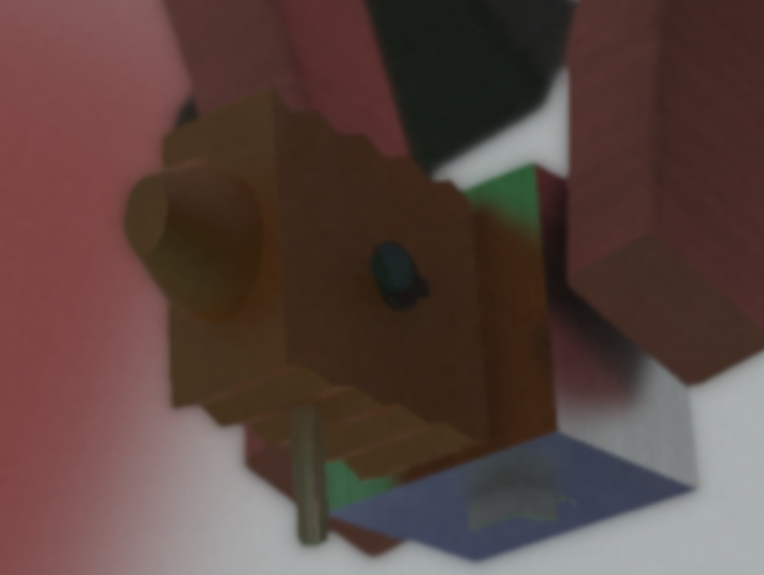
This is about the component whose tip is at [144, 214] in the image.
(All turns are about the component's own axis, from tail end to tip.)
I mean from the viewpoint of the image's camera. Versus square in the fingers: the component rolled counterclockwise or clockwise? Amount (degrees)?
9° clockwise
